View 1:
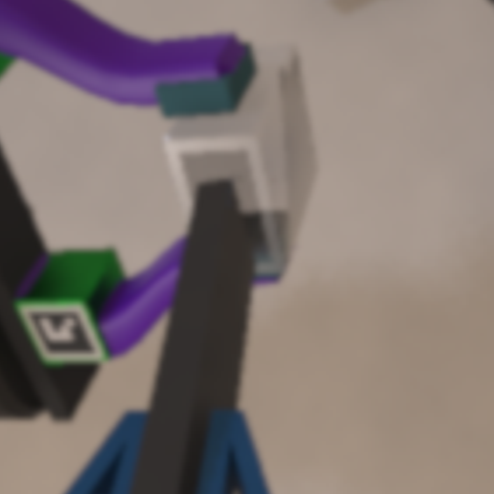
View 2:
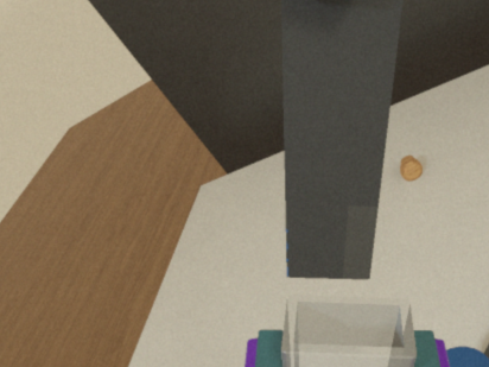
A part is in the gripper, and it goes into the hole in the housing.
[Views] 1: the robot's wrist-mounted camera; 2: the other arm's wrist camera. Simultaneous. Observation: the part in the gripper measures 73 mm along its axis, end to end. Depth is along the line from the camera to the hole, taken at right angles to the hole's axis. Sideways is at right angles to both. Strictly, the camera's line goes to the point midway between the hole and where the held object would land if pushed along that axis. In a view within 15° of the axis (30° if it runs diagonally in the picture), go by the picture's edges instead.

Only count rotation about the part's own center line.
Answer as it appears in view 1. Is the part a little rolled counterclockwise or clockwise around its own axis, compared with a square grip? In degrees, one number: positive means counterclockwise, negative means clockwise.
9
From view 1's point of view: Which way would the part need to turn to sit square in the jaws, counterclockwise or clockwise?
clockwise
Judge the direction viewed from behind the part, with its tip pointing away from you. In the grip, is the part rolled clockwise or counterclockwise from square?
counterclockwise
